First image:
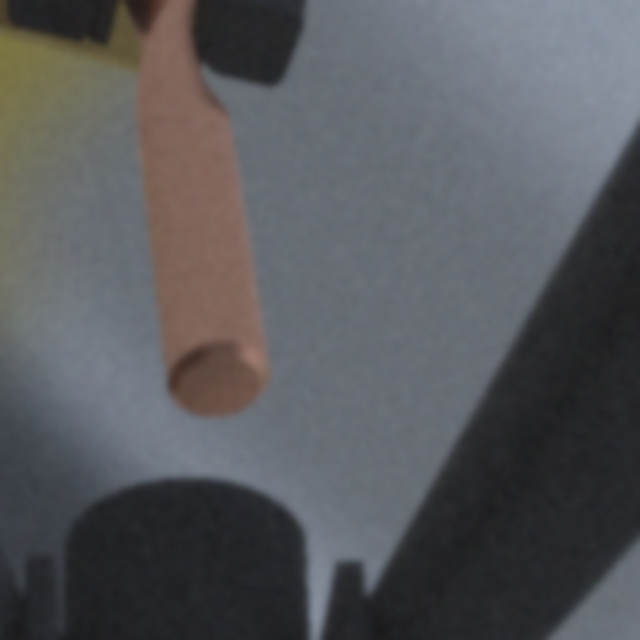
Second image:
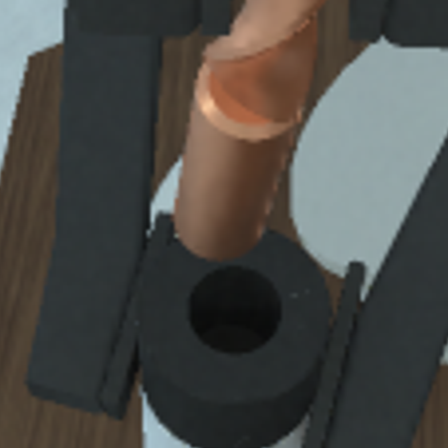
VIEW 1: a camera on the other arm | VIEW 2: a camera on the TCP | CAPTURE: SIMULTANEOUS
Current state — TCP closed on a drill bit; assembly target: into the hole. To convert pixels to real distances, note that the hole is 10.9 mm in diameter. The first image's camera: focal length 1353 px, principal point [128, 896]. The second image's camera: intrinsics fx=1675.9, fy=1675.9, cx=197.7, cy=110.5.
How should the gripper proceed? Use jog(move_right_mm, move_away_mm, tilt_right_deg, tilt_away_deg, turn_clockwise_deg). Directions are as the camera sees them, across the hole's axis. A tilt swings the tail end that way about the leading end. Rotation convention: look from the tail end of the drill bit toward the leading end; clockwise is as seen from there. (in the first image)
jog(-3.4, 2.8, 5, -2, 0)

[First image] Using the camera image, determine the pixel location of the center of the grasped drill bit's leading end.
[219, 388]

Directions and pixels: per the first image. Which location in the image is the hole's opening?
[185, 551]

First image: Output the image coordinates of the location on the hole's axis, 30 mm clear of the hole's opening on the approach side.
[183, 298]

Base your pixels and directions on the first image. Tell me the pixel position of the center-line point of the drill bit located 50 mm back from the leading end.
[171, 37]

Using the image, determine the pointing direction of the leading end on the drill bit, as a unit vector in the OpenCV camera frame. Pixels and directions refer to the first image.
[0.08, 0.92, -0.39]

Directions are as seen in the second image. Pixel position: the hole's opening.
[234, 309]

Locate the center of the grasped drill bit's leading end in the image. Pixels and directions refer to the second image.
[218, 220]

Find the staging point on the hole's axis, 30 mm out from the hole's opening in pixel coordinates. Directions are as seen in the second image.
[244, 196]

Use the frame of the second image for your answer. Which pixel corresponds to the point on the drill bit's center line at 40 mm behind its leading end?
[260, 54]

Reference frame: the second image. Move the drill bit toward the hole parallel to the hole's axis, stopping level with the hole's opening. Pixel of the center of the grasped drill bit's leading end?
[215, 278]

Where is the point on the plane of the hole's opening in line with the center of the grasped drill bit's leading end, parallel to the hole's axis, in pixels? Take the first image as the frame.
[222, 531]

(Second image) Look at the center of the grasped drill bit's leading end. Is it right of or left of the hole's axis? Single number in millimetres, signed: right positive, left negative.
-2.5

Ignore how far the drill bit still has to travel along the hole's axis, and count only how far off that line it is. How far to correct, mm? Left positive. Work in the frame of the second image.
-2.5 mm
